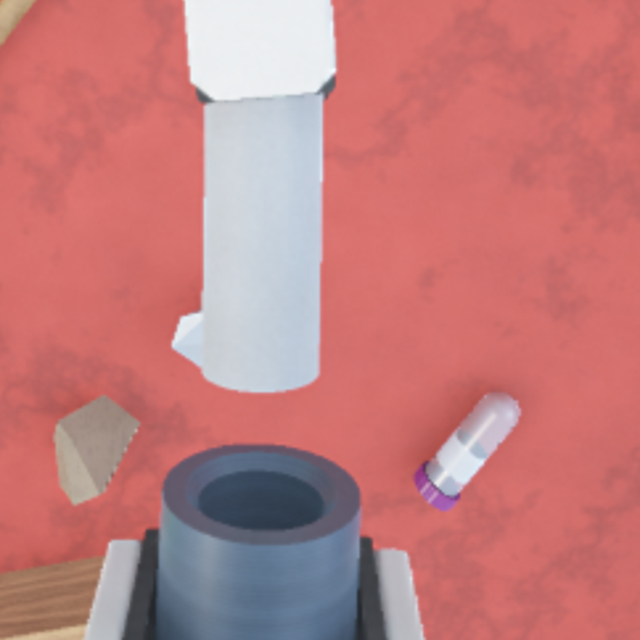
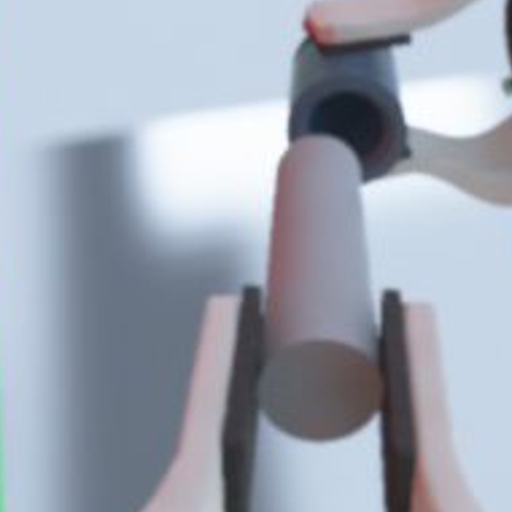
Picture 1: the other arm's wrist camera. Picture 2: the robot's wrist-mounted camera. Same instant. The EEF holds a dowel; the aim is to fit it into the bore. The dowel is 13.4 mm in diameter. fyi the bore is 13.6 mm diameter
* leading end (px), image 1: (260, 369)
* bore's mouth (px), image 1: (261, 487)
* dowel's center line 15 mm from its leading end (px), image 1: (262, 239)
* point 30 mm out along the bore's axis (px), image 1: (274, 208)
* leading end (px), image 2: (317, 173)
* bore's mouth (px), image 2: (346, 132)
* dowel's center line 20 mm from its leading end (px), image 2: (318, 267)
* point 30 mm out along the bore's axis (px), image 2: (352, 253)
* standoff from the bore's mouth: 11.0 mm
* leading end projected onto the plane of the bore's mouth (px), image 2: (317, 136)
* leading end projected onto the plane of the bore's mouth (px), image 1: (256, 465)
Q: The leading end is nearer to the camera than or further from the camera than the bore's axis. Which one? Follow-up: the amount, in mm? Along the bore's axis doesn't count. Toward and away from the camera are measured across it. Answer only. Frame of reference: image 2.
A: 0.8 mm further
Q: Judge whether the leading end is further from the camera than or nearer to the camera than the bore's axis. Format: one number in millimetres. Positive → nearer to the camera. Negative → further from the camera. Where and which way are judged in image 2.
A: -0.8
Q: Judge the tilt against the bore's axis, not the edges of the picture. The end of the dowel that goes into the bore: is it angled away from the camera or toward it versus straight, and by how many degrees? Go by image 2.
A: Toward the camera, 2°
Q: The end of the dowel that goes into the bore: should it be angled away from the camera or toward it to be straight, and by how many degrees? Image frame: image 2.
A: Away from the camera, 2°
